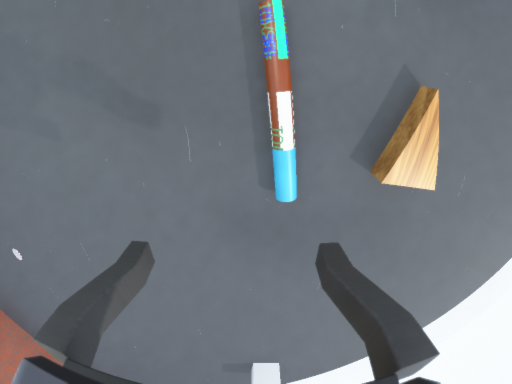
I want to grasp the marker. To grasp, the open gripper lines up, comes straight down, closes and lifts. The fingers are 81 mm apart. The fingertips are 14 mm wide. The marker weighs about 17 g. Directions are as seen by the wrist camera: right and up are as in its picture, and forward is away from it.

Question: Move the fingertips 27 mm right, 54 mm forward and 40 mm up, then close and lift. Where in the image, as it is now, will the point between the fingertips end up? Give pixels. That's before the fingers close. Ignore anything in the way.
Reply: [279, 177]

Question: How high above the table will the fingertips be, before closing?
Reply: 19 mm

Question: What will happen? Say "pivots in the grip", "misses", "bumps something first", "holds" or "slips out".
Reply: misses

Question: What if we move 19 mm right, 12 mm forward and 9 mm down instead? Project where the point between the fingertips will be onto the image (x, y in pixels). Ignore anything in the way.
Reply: [270, 267]

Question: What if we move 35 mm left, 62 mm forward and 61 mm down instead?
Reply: [198, 305]

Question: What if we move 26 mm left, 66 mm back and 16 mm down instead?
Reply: [114, 367]

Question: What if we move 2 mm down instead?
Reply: [232, 261]
